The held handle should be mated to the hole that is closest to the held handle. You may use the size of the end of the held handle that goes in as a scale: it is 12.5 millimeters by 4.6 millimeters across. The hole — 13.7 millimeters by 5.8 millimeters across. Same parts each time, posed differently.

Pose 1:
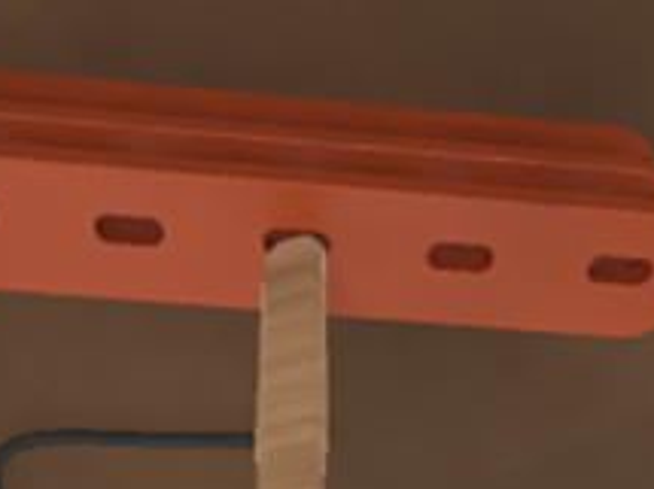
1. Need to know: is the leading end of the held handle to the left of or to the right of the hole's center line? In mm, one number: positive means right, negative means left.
-1
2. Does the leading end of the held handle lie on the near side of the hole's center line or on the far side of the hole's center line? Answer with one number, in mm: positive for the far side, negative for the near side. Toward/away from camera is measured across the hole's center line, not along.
0
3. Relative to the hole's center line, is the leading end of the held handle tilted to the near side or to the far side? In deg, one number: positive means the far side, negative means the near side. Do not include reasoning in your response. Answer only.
-7
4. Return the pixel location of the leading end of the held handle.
[294, 245]

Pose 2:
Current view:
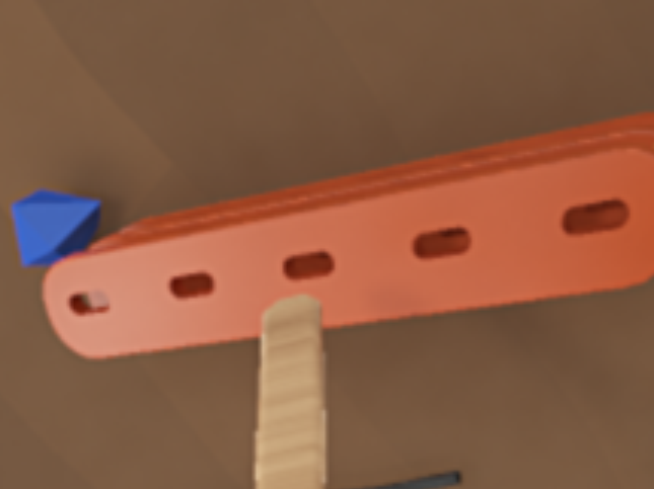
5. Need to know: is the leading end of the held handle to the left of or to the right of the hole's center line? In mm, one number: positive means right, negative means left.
9
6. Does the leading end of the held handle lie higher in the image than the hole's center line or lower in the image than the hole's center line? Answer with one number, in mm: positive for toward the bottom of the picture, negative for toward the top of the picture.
-2
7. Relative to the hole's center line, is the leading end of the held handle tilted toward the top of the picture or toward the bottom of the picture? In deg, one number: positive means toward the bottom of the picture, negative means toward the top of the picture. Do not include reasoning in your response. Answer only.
-11
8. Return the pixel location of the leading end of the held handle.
[292, 303]

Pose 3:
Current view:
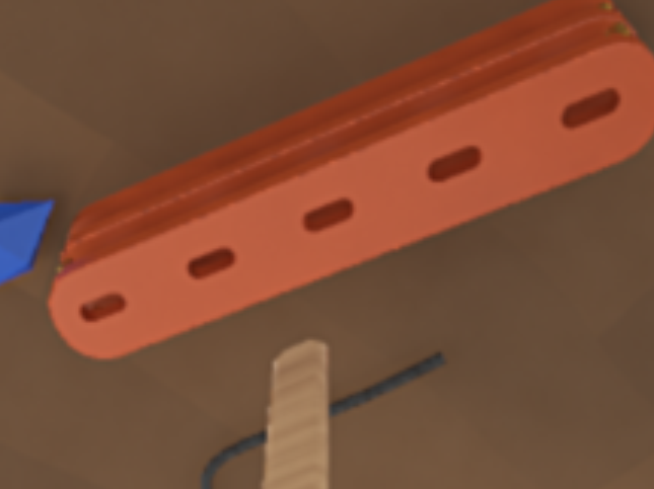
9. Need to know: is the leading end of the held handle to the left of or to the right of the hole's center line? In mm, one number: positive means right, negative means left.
-8
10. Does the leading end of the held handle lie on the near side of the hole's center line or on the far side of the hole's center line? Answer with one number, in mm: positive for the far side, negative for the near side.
3
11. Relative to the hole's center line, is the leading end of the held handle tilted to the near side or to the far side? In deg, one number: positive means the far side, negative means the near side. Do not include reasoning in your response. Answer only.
5
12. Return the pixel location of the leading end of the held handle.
[300, 350]

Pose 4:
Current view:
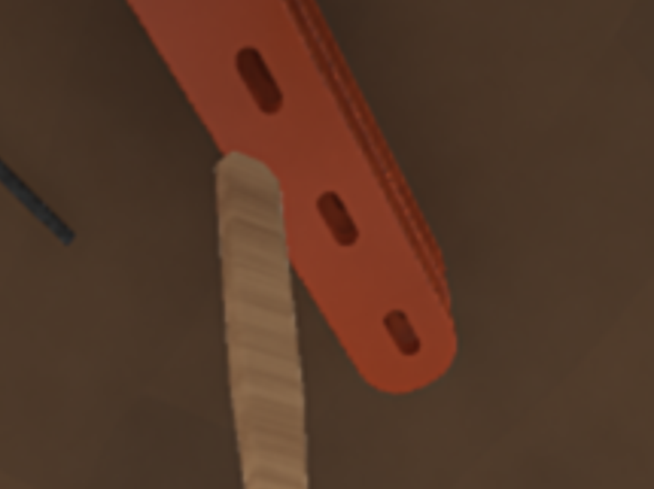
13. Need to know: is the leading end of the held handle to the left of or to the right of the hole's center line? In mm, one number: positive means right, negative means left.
0
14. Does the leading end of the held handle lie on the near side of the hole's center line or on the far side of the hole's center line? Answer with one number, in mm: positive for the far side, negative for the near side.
2
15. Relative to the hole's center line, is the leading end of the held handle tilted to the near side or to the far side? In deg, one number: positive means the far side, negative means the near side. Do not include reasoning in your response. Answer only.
-15
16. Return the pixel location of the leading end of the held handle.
[246, 163]

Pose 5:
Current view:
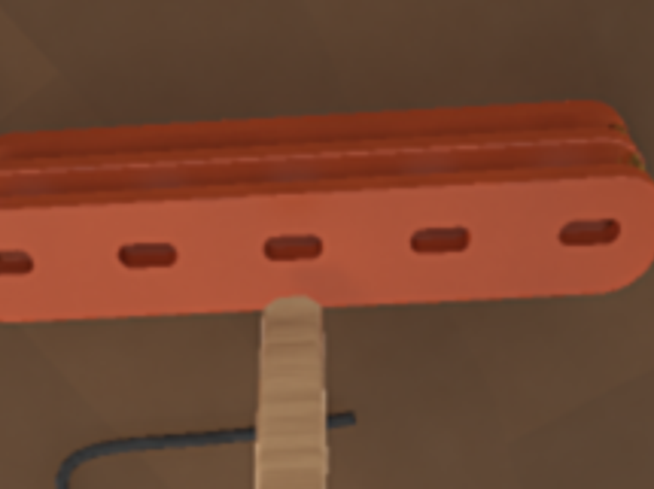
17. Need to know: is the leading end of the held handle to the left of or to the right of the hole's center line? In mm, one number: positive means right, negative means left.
0
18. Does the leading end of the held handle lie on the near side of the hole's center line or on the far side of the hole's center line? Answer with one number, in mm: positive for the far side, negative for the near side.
0
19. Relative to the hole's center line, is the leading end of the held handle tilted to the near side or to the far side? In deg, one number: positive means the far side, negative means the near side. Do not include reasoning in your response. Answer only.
0
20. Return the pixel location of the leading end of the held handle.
[292, 302]

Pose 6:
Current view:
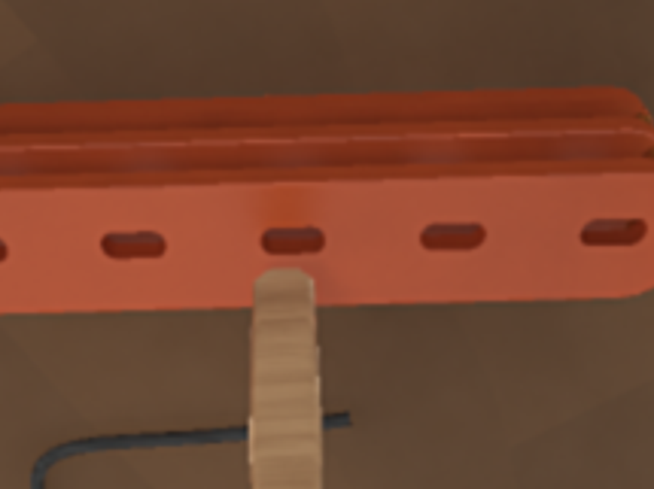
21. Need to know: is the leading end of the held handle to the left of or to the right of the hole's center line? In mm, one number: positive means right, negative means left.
-2
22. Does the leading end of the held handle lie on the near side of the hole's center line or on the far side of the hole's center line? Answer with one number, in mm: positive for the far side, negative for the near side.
3
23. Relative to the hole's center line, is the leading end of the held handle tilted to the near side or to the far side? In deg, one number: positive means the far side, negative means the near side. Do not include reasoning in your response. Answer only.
-2
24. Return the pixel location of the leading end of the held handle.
[283, 275]

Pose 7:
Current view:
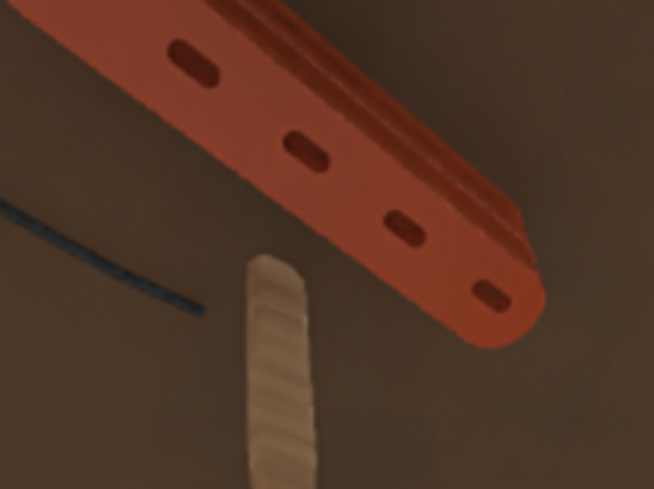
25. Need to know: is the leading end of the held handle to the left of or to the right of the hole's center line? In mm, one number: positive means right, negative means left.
-8
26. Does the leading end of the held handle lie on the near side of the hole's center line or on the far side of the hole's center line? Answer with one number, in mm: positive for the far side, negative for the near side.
-7
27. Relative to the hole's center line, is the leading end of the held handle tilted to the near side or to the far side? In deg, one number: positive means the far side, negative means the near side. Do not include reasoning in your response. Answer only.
-3
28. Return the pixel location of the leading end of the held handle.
[275, 266]

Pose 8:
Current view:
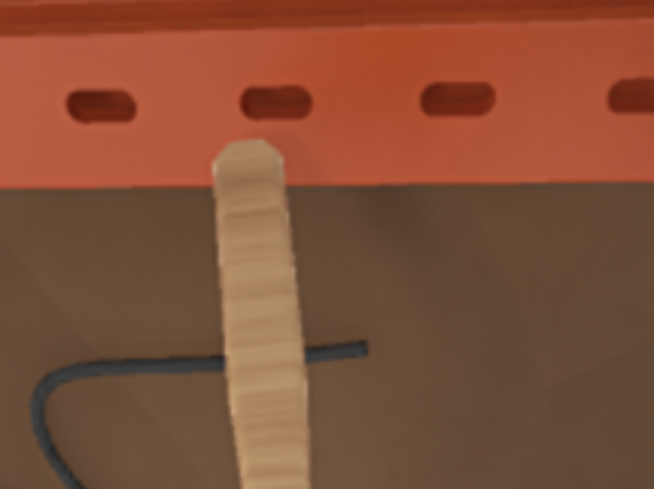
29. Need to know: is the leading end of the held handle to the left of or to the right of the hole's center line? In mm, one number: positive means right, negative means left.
-3
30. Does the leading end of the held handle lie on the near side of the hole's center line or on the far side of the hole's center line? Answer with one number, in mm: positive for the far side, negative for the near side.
5
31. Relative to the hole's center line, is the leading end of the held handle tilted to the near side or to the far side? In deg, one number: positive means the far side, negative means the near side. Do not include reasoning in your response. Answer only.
-12
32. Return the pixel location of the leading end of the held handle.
[246, 147]
